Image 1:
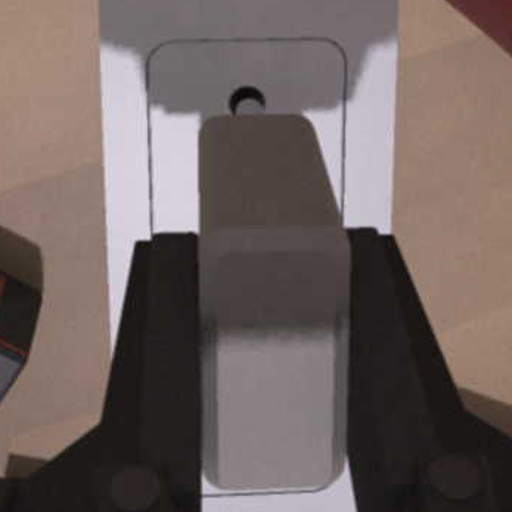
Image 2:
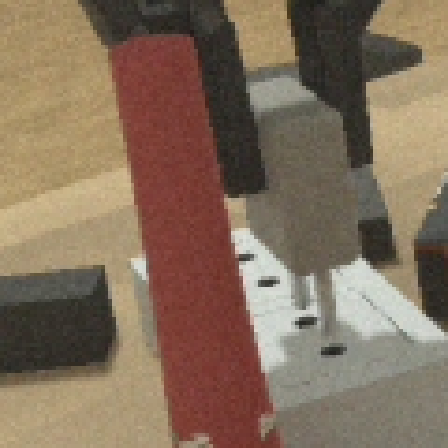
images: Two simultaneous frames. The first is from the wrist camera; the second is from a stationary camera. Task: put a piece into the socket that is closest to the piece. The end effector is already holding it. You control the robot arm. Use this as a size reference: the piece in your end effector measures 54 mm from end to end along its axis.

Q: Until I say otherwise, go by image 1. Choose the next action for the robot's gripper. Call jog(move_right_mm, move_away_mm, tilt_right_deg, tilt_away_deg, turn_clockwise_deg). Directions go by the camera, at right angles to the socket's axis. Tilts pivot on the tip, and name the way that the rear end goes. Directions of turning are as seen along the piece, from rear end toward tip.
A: jog(-0.2, 0.3, 1, 0, 0)
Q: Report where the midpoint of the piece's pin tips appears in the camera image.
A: [249, 164]
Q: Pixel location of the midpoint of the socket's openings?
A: [247, 155]
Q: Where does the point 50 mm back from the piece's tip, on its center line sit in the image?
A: [273, 352]
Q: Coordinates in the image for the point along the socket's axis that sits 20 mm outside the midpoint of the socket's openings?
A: [255, 212]
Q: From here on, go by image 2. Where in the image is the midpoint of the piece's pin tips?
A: [316, 321]
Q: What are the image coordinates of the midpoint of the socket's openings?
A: [319, 336]
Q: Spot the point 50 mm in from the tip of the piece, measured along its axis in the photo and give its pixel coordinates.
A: [284, 115]
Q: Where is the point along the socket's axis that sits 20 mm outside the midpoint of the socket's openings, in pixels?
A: [306, 256]
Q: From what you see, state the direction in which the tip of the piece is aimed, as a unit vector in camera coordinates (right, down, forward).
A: [0.09, 0.93, 0.36]
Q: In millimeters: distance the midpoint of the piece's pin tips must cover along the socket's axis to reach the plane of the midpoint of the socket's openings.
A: 4.0 mm
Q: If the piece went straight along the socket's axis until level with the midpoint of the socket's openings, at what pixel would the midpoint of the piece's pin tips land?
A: [319, 336]
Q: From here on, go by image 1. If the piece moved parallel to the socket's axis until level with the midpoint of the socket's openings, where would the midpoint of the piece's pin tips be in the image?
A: [247, 153]
